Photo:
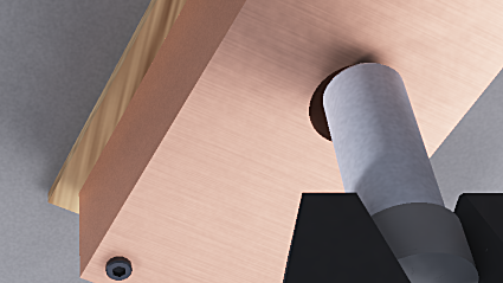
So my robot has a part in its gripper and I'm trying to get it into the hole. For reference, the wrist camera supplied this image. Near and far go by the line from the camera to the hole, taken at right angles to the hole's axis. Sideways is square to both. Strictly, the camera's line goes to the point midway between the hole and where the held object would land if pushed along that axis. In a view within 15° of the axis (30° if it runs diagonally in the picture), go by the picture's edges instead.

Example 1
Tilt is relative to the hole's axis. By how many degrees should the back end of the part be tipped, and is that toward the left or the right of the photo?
6°, toward the right.
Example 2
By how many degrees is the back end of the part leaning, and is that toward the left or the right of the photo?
6°, toward the left.
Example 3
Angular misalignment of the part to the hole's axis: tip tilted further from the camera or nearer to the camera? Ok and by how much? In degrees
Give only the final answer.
10 degrees nearer
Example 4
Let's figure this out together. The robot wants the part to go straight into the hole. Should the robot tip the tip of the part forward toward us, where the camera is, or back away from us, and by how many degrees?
Back away from us, 10 degrees.
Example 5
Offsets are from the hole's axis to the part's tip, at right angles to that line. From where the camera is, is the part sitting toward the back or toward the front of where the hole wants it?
front
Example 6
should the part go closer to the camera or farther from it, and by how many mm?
farther from the camera, 2.9 mm
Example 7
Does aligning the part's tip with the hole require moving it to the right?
no
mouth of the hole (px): x=355, y=105
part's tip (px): x=362, y=90
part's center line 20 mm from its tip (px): x=387, y=179
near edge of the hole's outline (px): x=338, y=69
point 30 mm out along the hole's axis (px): x=404, y=211
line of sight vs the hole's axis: 33 degrees
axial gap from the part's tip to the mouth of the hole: 0.0013 m
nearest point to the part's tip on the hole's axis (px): x=357, y=109
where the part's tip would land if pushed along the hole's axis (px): x=360, y=86
